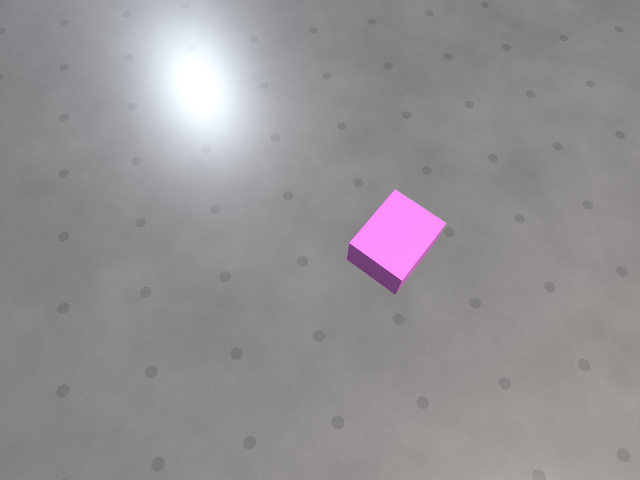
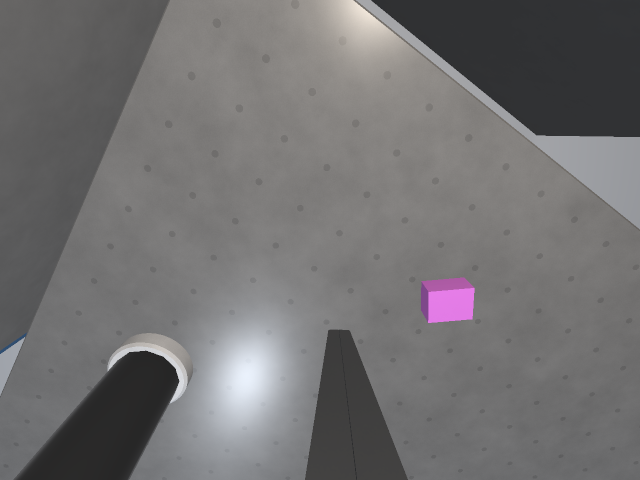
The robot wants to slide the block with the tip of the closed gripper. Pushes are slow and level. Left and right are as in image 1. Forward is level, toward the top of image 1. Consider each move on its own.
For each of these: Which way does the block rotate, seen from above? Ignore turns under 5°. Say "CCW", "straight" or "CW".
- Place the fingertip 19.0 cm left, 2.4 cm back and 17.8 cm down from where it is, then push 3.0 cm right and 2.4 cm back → CCW
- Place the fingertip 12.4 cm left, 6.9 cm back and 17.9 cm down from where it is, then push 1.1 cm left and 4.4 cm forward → CCW
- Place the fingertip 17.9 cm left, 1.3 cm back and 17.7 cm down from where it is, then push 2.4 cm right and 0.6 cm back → CW
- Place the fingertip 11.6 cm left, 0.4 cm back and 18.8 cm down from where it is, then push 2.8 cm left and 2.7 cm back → CW
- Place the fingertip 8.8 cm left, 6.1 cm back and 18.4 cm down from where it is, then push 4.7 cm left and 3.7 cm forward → CCW
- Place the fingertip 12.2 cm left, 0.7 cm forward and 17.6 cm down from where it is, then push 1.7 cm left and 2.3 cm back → straight
